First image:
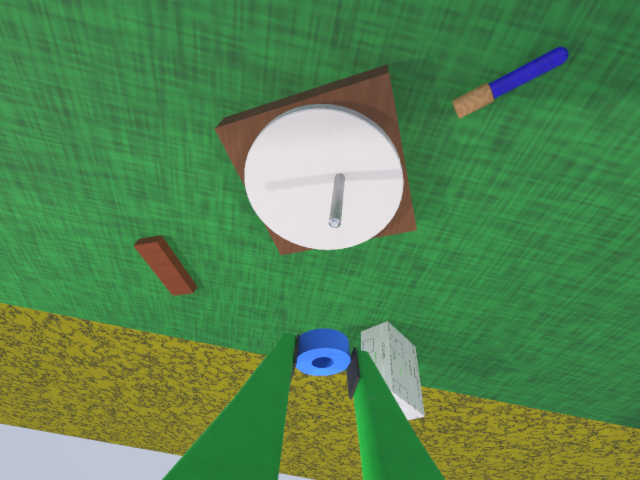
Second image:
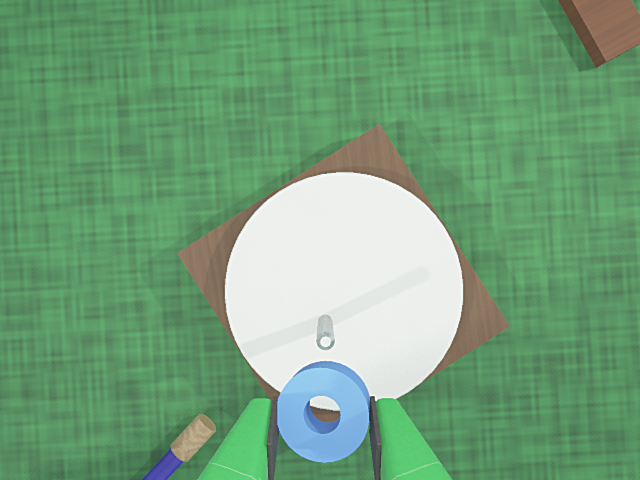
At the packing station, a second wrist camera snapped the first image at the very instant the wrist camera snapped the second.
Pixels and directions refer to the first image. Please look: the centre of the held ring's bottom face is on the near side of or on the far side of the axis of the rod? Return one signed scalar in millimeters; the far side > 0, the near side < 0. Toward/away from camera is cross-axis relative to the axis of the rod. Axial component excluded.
-1

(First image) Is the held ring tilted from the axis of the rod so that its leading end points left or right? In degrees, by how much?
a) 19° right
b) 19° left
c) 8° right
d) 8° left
d

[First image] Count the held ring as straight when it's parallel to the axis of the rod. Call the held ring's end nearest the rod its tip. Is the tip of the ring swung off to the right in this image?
No.
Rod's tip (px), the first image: (334, 224)
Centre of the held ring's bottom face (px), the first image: (321, 343)
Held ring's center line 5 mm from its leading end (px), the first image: (322, 353)
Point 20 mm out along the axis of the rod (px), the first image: (332, 244)
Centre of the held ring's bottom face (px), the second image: (327, 404)
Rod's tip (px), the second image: (325, 341)
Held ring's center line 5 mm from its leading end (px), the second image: (324, 410)
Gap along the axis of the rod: 88 mm
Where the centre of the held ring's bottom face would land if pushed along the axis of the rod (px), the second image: (325, 344)
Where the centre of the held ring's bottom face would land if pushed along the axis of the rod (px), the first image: (335, 223)
